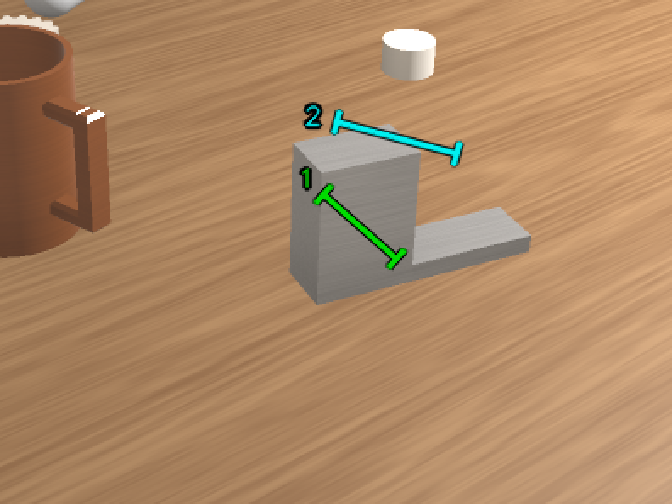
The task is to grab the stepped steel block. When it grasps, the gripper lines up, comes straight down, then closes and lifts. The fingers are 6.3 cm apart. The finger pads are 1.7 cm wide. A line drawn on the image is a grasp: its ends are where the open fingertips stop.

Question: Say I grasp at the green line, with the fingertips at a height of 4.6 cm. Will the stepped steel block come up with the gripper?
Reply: No
